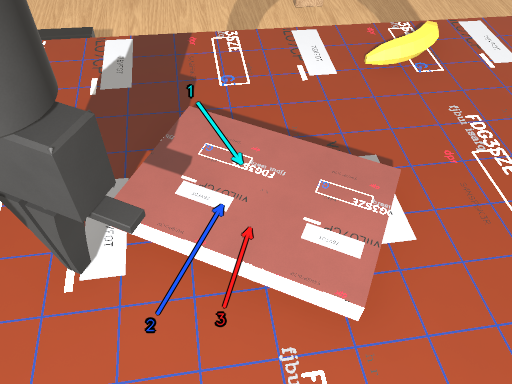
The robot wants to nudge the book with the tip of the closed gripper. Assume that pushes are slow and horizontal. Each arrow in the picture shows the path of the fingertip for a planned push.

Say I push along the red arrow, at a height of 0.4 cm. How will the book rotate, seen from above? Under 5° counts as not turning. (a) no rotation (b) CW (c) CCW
a
